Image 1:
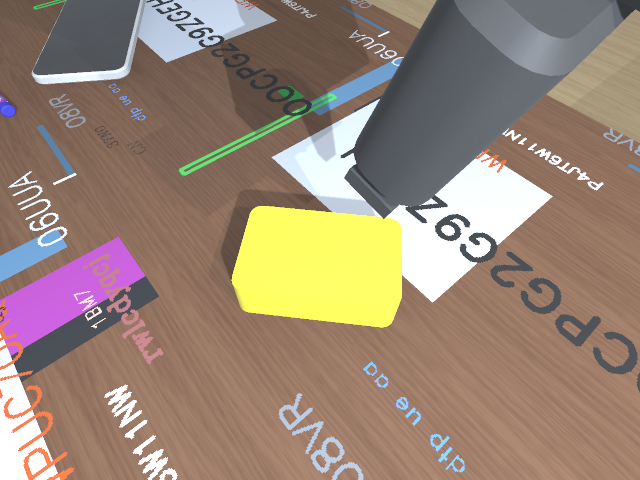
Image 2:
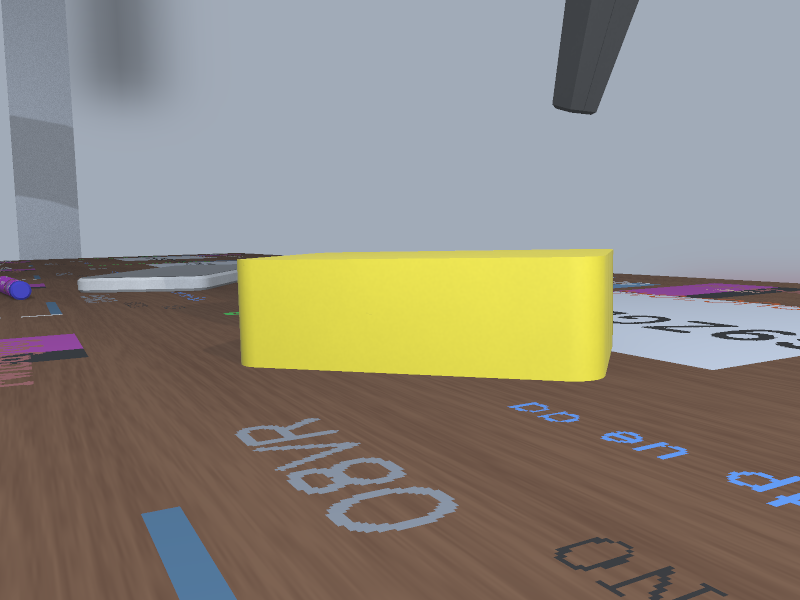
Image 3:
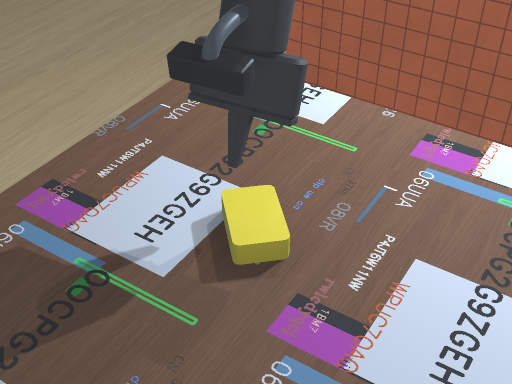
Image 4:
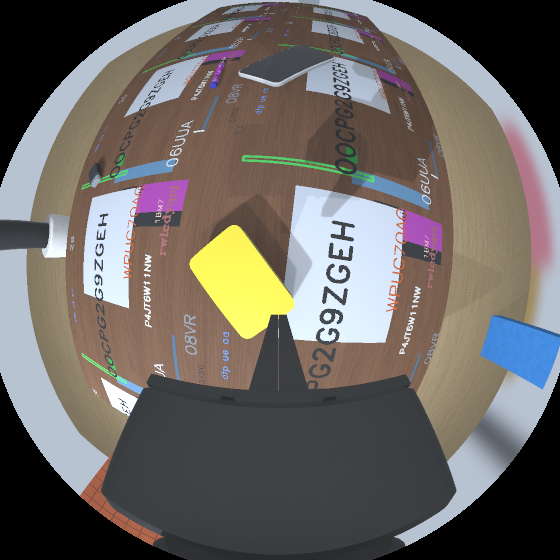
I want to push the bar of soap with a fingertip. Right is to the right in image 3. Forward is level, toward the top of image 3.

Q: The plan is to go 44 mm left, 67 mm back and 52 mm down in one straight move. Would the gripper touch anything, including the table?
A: No
